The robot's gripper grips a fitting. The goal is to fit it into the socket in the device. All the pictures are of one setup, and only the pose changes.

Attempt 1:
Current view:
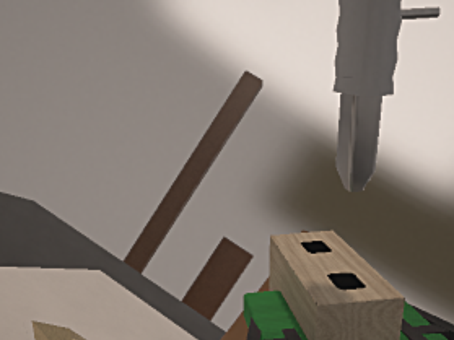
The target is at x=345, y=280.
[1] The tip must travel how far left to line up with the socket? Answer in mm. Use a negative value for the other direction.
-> 0.0

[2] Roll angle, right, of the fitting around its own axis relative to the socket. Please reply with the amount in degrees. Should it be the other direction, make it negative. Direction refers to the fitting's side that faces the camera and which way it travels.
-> 0.0

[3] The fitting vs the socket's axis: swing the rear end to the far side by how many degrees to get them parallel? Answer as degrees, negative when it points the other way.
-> 0.0
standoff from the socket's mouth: 20.7 mm

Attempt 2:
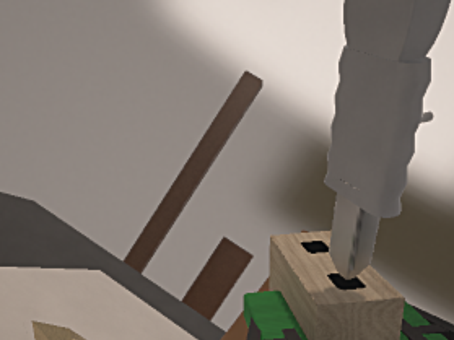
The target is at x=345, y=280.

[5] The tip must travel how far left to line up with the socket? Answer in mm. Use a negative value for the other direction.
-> 0.0

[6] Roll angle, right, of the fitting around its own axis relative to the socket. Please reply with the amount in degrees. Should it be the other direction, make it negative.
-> +17.0

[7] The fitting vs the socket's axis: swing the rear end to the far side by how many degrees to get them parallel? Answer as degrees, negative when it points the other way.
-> +11.4
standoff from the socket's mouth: 3.3 mm

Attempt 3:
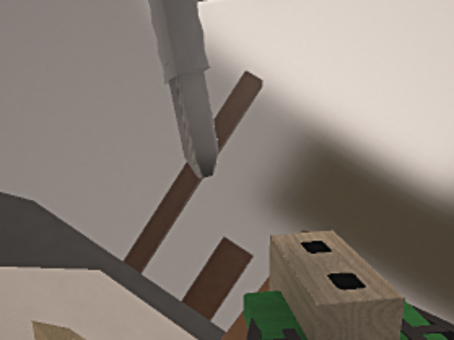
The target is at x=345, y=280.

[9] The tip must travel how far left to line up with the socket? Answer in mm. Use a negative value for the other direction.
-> -29.0

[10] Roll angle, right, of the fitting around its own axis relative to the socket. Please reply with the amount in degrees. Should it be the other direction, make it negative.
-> +8.9

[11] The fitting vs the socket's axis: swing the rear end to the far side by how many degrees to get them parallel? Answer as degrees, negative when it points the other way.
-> -5.6
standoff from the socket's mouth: 25.8 mm

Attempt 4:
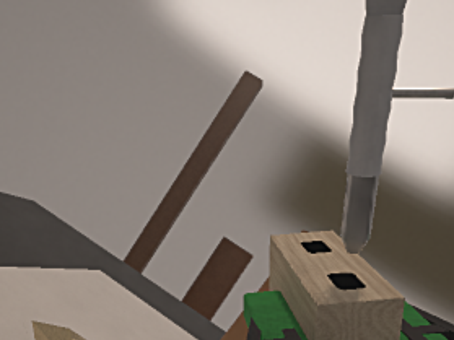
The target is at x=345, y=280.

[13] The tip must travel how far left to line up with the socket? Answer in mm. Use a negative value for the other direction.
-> +1.0

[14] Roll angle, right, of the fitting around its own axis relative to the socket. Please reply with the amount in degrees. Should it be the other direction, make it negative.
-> -24.9

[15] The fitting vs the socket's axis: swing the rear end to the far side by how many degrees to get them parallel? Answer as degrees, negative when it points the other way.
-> +3.8
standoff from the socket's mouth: 8.2 mm

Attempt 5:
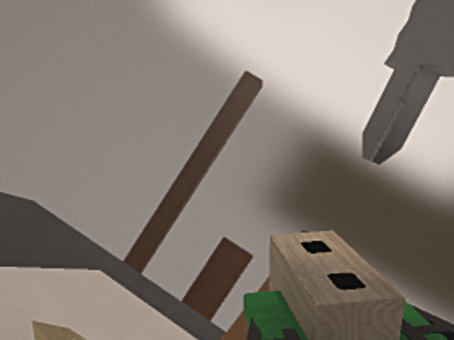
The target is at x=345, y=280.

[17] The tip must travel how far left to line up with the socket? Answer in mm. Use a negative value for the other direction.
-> +2.9

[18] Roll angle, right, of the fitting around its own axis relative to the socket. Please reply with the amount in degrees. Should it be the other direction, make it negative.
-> +9.0

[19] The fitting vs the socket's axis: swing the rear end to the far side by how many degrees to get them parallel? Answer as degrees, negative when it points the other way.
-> -12.3
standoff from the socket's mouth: 25.8 mm

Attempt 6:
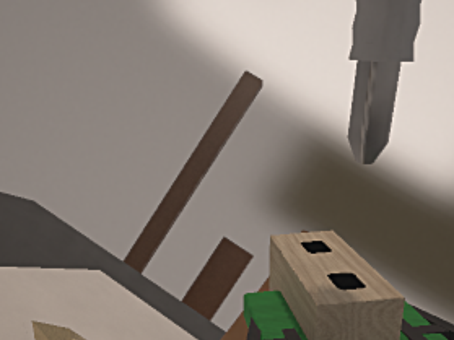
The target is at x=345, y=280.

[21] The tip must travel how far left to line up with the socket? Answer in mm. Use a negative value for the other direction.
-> +1.6

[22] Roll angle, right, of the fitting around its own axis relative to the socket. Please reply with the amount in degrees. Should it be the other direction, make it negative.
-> +0.2

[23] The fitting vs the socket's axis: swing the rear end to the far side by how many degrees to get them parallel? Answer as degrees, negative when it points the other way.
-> +0.6
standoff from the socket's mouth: 26.2 mm
